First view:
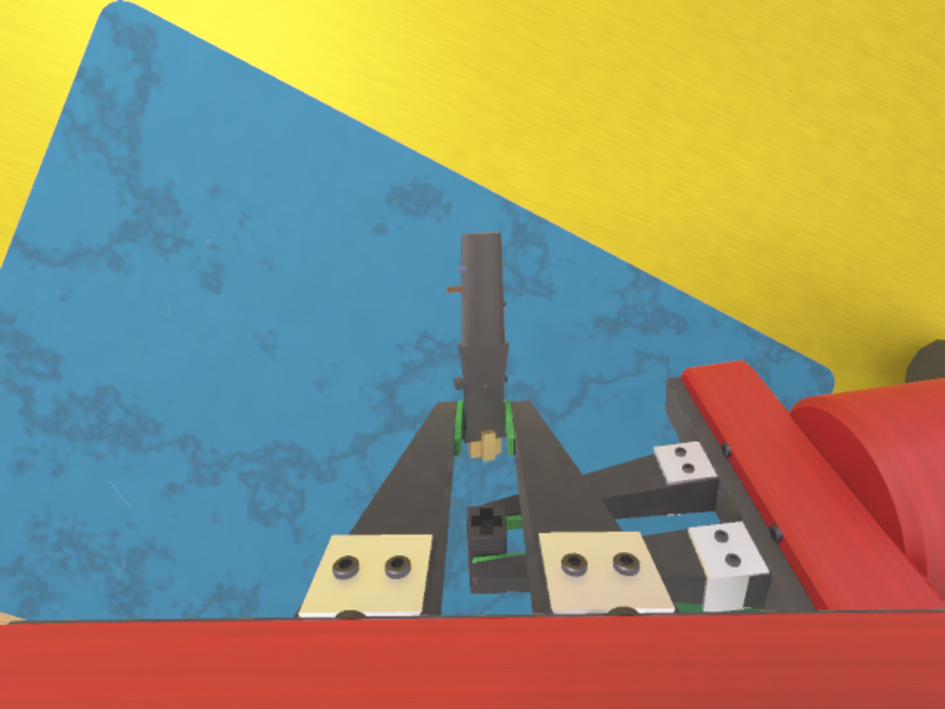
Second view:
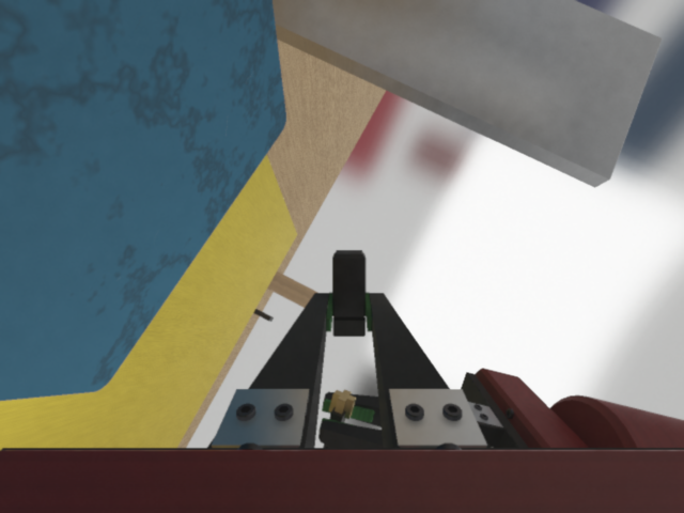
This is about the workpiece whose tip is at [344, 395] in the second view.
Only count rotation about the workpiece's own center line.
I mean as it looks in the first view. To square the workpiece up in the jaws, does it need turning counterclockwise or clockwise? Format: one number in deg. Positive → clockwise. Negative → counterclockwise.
+17
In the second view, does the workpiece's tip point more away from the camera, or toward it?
Toward
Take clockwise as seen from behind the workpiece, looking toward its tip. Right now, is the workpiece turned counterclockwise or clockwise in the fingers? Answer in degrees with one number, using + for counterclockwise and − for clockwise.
+17
